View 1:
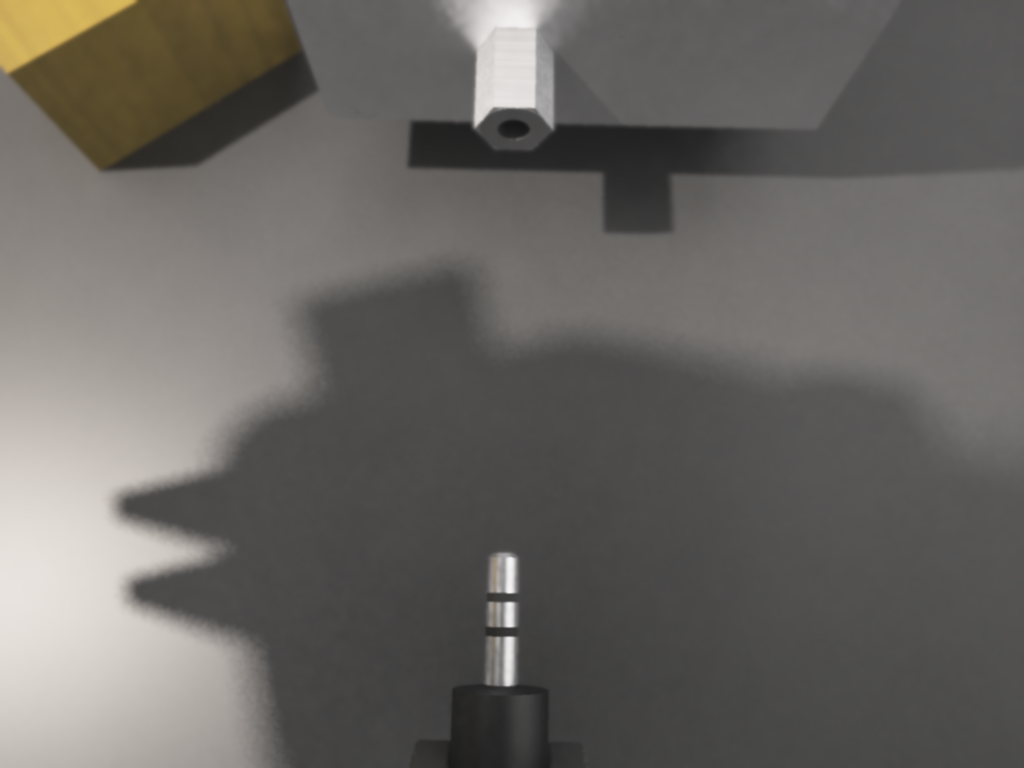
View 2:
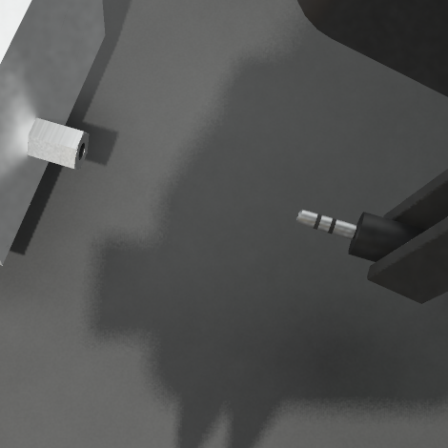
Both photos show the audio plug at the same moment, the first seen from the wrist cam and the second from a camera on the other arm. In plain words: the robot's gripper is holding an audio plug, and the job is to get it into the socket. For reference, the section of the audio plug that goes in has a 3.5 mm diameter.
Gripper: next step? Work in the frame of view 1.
It's lined up and straight, so guide it straight in.
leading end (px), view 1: (503, 553)
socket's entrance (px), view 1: (513, 129)
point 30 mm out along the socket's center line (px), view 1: (509, 343)
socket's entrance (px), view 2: (81, 151)
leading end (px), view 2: (297, 215)
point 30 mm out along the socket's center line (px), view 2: (198, 185)
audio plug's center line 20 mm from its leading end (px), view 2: (381, 240)
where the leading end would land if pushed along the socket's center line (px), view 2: (81, 152)
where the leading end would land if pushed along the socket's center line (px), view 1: (512, 130)
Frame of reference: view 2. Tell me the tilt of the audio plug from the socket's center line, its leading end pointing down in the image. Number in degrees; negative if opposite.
0
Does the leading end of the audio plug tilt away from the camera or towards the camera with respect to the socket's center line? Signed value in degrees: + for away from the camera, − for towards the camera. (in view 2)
0
